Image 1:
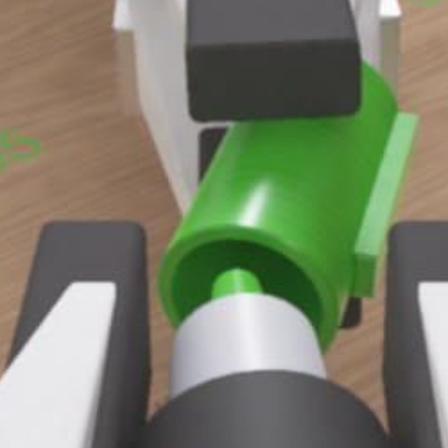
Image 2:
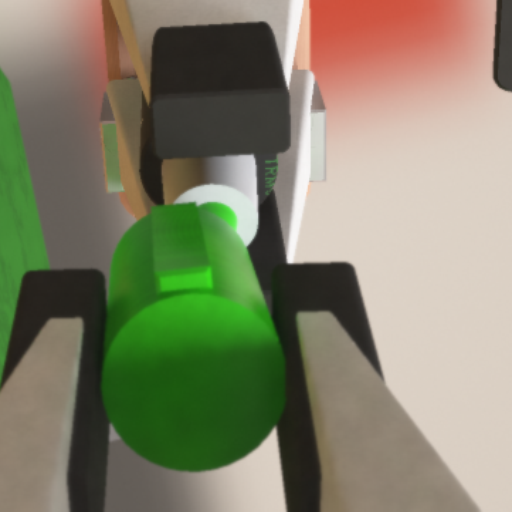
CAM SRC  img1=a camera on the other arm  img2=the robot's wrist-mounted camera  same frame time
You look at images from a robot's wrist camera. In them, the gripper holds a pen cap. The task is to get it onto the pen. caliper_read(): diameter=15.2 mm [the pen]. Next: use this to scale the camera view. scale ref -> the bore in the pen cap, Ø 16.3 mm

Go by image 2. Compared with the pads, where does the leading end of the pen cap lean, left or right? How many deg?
2.2 degrees left
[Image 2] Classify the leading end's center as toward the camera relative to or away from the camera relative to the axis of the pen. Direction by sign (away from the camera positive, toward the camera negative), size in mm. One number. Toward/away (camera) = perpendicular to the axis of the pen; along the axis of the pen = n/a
-1
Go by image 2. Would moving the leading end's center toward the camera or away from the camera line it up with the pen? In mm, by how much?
1 mm away
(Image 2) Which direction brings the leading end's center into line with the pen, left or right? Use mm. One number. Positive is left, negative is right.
-5
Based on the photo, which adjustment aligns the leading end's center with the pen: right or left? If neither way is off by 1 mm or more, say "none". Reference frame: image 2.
right
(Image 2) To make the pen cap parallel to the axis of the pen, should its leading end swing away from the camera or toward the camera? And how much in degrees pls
19.9 degrees toward
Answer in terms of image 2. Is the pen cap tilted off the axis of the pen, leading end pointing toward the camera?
no
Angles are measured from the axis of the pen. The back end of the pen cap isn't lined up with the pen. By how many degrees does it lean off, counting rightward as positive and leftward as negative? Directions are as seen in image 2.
+2.4°
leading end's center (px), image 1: (246, 303)
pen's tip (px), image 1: (236, 289)
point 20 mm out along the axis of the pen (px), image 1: (222, 179)
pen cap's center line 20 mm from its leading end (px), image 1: (291, 191)
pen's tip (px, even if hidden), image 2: (214, 263)
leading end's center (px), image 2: (180, 274)
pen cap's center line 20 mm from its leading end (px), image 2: (187, 325)
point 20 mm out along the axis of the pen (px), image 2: (221, 361)
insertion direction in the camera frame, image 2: [-0.01, -0.47, 0.88]
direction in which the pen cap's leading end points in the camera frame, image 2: [-0.03, -0.14, 0.99]
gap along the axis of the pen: 4 mm
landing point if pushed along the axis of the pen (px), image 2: (180, 257)
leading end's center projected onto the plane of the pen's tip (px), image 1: (249, 327)
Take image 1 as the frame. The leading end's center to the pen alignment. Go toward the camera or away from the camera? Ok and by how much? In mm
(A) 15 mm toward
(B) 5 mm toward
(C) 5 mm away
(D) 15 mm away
B
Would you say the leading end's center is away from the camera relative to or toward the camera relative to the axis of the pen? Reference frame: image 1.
away
